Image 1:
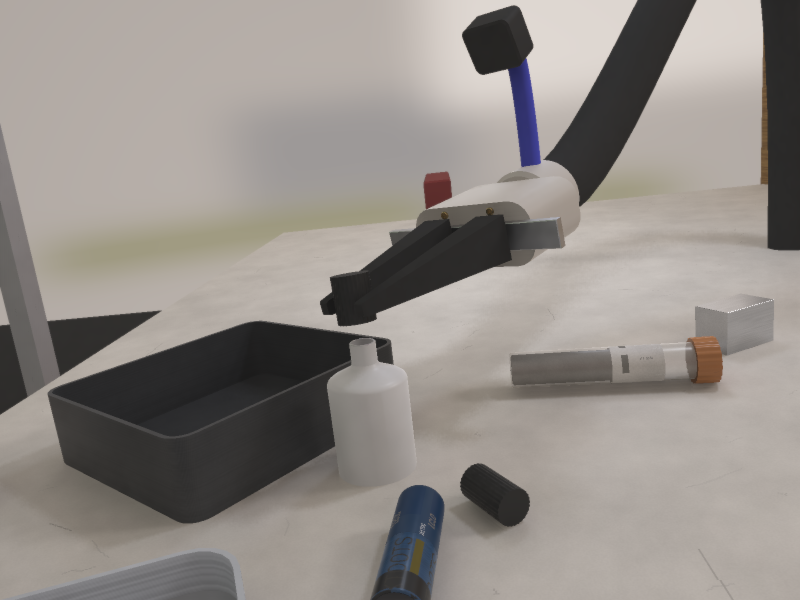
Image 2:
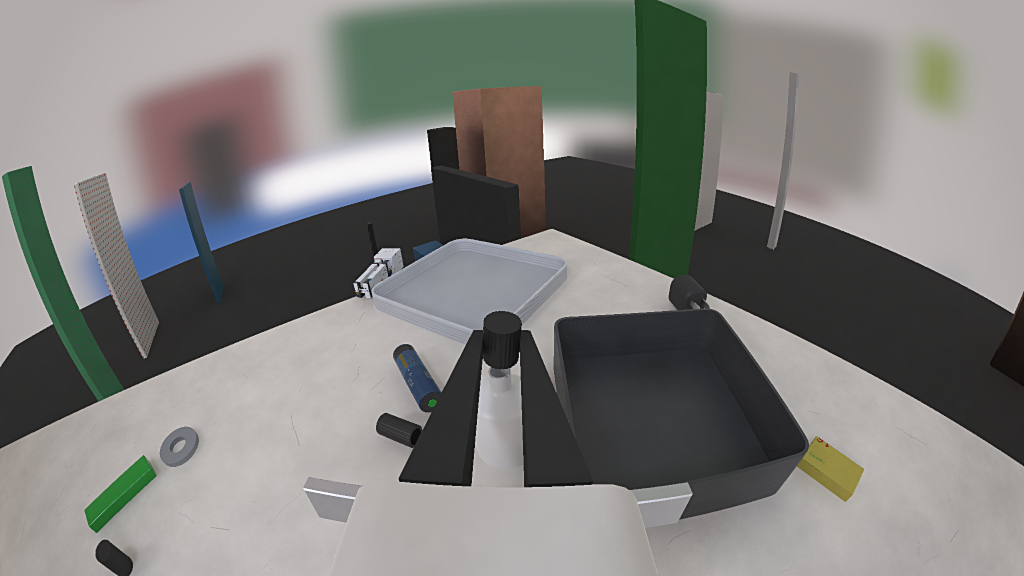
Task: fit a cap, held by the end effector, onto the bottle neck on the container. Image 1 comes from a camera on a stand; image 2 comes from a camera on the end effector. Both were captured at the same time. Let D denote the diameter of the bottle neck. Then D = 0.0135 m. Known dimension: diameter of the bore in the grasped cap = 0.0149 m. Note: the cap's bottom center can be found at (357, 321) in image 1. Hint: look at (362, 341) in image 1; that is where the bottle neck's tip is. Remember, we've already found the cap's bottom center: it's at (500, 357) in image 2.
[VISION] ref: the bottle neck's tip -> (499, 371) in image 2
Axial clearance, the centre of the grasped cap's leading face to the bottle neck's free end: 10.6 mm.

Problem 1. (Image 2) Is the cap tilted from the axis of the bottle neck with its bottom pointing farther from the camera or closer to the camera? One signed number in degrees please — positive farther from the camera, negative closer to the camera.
3

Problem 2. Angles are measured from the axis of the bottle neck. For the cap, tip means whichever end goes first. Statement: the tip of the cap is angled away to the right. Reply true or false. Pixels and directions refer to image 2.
false

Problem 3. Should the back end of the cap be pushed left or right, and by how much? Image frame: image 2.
Left, 6°

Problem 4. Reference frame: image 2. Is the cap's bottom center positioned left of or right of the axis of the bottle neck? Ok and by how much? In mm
right, 1.5 mm
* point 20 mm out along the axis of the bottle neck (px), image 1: (357, 304)
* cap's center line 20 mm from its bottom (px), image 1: (350, 283)
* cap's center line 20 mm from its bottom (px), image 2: (502, 329)
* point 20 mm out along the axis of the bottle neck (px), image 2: (496, 343)
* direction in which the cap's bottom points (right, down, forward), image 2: [-0.06, 0.84, 0.53]
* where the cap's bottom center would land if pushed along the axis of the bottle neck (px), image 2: (502, 370)
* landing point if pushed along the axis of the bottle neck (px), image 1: (360, 341)
